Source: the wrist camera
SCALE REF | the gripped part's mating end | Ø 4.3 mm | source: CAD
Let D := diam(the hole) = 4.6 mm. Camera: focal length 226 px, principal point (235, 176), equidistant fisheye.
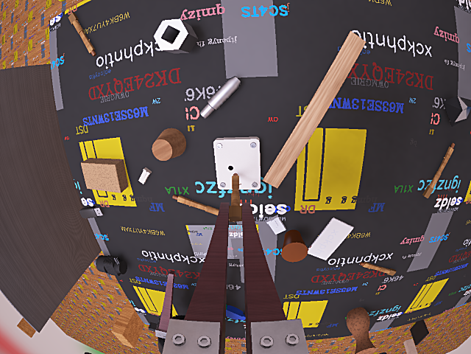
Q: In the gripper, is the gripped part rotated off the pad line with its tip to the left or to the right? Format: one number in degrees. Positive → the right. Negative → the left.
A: 0

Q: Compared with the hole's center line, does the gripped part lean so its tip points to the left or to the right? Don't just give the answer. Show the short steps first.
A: Tip at (235, 174)
50 mm back along its center line: (235, 201)
If it were straight, that would be at (227, 201)
The difference has a component of 7.9 px to the right
At about 1.32 px/mm, that's 7.9 / 1.32 = 6.0 mm
Its back end leans asin(6.0 / 50) = 7° that way, so its tip points to the left
Final answer: Left

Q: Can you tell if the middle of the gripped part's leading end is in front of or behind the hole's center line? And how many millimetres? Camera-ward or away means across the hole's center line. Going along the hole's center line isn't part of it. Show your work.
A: Tip at (235, 174), hole at (230, 168)
Gap along the axis ≈ 1.9 mm
Pushed straight in, it lands at (235, 174)
Its miss has a component of 4.1 px away from the viewer
Scale that way ≈ 0.95 px/mm
Offset = 4.1 / 0.95 = 4.3 mm
Final answer: 4.3 mm behind

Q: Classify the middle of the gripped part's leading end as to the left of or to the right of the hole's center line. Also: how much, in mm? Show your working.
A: Tip at (235, 174), hole at (230, 168)
Gap along the axis ≈ 1.9 mm
Pushed straight in, it lands at (235, 174)
Its miss has a component of 6.8 px to the right
Scale that way ≈ 1.04 px/mm
Offset = 6.8 / 1.04 = 6.5 mm
Final answer: 6.5 mm right

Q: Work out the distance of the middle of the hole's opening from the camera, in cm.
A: 21.6 cm

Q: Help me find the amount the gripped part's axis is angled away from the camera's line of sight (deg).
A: 24

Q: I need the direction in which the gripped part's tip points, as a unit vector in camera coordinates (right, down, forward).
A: [0.00, -0.41, 0.91]

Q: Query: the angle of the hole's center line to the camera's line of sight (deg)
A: 24

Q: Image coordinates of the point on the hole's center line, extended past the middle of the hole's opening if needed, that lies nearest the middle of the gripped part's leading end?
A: (230, 168)
